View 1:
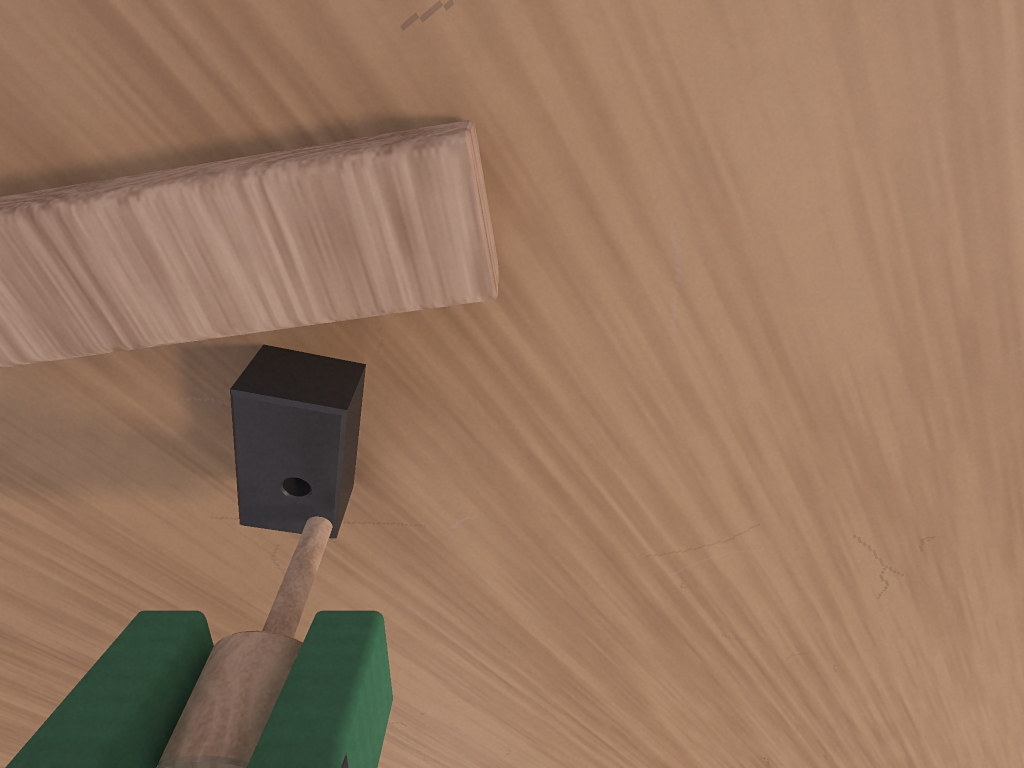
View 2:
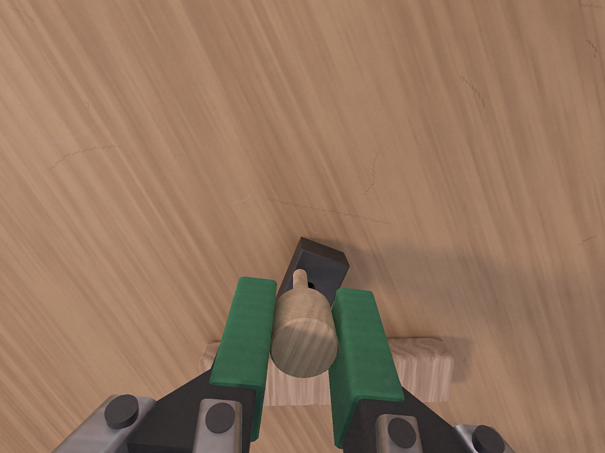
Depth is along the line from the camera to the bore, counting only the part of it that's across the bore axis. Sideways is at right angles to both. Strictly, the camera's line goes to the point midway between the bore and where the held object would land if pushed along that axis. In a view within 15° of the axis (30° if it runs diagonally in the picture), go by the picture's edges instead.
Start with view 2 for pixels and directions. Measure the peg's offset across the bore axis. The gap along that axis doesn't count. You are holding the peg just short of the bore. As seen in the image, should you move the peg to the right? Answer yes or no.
Yes
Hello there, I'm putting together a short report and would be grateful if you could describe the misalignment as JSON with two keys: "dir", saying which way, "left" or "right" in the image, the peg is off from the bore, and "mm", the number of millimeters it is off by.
{"dir": "left", "mm": 2.7}
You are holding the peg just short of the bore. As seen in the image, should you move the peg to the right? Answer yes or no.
Yes
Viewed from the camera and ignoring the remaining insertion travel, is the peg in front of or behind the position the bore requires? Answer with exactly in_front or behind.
in_front
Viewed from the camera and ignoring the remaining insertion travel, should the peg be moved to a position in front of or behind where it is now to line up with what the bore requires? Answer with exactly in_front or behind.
behind
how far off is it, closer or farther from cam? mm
closer, 7.4 mm
